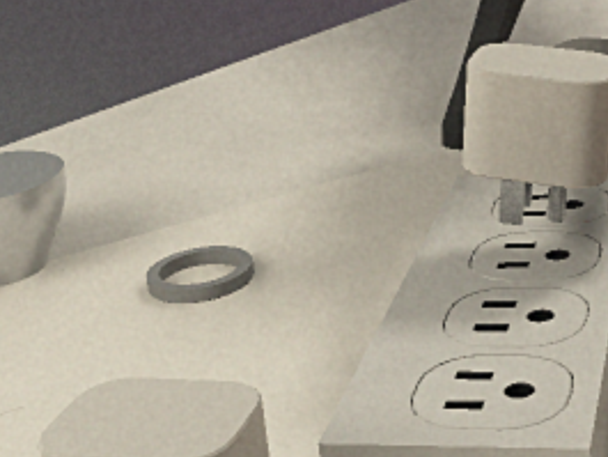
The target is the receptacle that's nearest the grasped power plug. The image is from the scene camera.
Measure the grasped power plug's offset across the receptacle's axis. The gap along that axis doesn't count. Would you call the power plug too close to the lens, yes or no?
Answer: No

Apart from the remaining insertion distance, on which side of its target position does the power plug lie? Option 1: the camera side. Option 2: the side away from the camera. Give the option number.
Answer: 2

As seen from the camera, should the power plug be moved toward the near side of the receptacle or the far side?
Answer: near

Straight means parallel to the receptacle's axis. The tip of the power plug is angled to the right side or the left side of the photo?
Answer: It is angled to the left side.

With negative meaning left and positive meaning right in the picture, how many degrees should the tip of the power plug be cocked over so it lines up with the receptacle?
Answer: 8.0°
